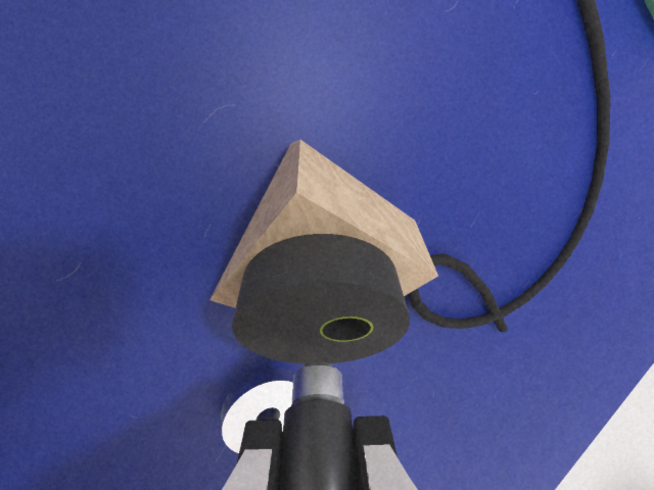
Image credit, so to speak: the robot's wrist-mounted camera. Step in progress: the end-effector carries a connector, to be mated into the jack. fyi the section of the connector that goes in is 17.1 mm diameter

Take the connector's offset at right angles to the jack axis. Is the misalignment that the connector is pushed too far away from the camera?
Yes
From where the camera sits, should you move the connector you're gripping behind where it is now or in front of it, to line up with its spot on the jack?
In front
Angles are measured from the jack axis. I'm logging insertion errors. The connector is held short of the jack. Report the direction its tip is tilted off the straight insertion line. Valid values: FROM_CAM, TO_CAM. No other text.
FROM_CAM
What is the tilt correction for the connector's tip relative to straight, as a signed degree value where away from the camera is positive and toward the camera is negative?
-7.6°
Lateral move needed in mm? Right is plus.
11.2 mm
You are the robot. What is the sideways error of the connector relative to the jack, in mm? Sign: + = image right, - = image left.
-11.2 mm
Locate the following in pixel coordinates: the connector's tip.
(317, 369)
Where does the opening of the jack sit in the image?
(346, 329)
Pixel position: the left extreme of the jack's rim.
(322, 331)
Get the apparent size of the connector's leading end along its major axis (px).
33
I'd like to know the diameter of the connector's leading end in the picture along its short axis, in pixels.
16
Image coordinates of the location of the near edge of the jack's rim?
(347, 318)
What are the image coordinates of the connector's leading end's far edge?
(318, 377)
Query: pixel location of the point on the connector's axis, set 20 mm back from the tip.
(318, 436)
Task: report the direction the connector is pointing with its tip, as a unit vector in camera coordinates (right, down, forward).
[-0.03, -0.62, 0.78]
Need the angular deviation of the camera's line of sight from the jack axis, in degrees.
64.5
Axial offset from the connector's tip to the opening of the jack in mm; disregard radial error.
9.9 mm
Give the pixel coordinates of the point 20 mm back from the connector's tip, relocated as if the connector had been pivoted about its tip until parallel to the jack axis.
(318, 438)
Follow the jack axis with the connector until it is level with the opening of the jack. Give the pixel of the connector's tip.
(317, 342)
